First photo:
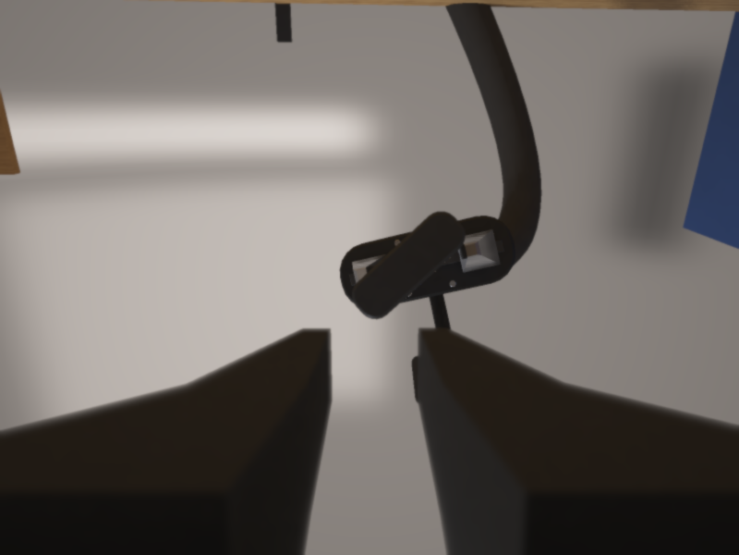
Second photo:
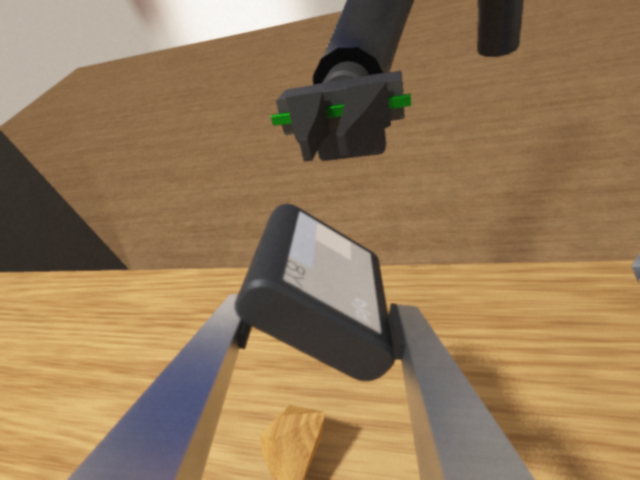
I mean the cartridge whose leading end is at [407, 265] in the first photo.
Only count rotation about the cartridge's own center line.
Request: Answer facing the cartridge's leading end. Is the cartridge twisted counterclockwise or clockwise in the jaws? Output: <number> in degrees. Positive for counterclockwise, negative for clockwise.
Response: 30
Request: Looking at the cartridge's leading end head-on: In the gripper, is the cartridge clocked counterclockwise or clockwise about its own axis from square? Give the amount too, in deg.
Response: Counterclockwise, 30°
